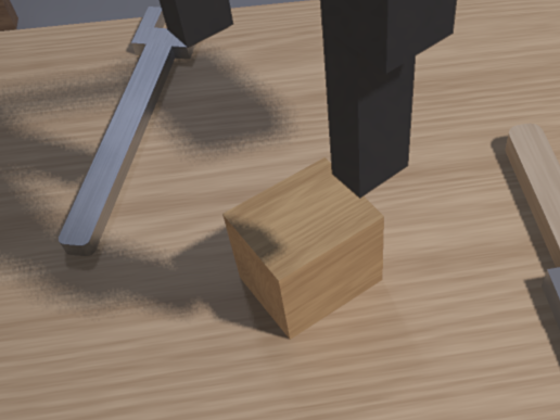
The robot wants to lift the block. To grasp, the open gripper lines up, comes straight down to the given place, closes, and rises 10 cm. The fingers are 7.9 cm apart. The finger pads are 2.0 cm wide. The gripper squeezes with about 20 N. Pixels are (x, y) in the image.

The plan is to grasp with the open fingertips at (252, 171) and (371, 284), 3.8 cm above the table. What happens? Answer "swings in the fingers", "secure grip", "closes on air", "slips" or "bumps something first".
secure grip
